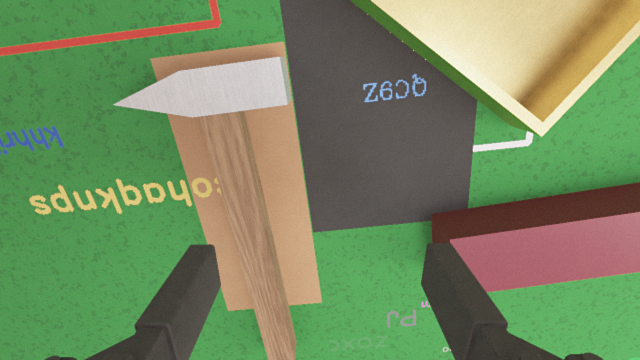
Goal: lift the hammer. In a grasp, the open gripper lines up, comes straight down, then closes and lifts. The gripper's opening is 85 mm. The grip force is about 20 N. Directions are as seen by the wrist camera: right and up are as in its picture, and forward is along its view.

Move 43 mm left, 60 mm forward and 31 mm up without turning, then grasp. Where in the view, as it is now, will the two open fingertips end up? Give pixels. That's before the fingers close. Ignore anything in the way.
(182, 187) and (319, 186)

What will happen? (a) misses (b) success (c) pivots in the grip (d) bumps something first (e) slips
b
